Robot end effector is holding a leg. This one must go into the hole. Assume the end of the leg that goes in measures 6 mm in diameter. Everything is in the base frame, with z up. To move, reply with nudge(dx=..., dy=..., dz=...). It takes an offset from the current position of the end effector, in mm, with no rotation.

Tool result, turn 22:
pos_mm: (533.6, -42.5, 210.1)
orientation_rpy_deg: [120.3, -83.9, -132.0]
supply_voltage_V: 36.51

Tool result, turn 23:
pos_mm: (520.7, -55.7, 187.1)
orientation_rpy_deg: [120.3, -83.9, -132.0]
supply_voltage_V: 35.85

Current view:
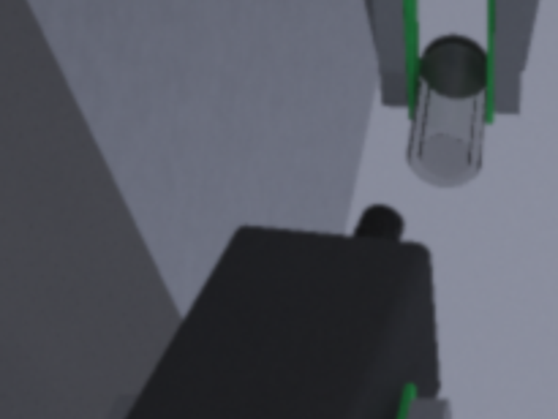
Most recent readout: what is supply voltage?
35.85 V
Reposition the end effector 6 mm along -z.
nudge(dx=0.0, dy=0.0, dz=-6.0)
